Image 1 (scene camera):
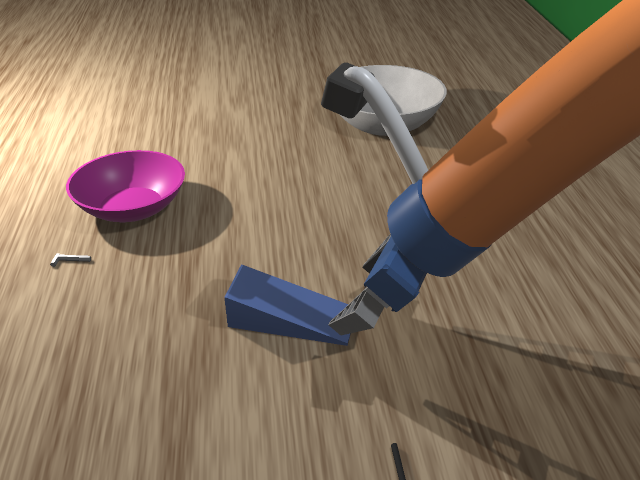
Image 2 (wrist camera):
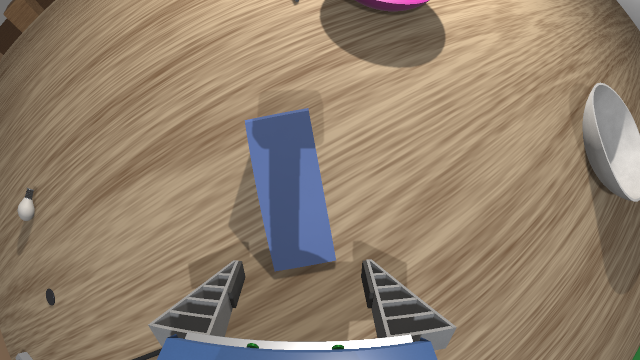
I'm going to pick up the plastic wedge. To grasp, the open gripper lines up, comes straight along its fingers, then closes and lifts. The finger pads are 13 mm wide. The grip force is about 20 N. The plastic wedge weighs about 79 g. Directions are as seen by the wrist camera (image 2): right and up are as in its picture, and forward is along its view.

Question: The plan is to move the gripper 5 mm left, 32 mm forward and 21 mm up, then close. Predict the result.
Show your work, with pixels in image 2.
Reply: Open fingertips: (248, 226) and (348, 225)
Their height above the table: 8 mm
Way in: clear.
The fingers overlap it by 7 mm from their tips.
Width at the pads: 47 mm
Once gripped, the pads press on it about 10° from head-on.
Weight: about 79 g
Center of mass: (287, 174)
The pads can hold that.
Answer: It's held firmly, and lifts cleanly.
